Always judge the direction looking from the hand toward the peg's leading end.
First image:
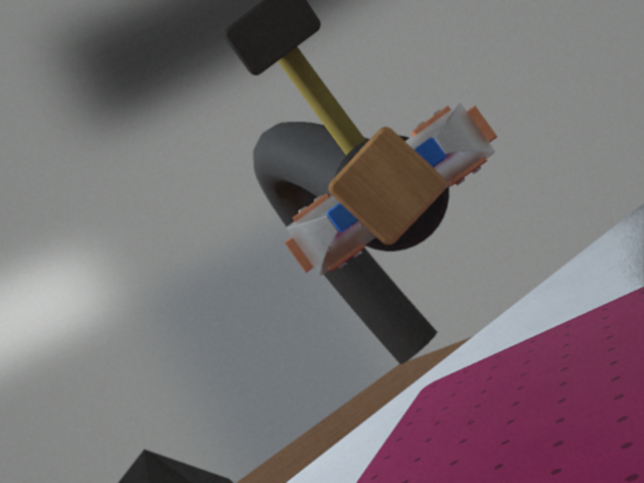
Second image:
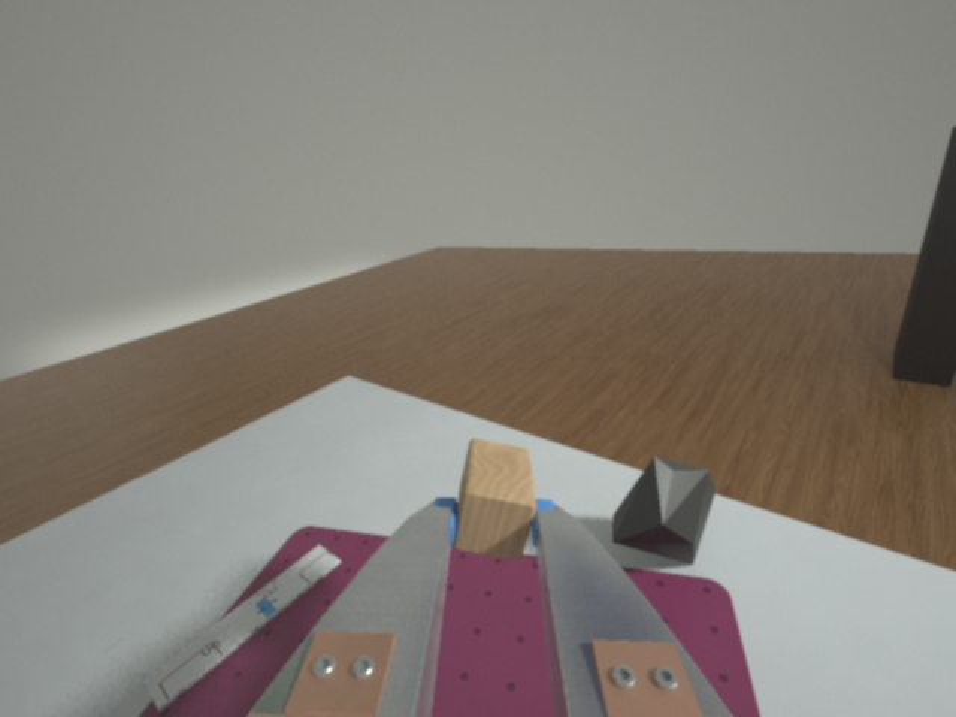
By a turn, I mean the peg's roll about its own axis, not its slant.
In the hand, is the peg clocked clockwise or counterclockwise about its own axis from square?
clockwise
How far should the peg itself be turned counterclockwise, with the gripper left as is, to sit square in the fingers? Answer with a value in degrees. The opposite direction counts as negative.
11.4
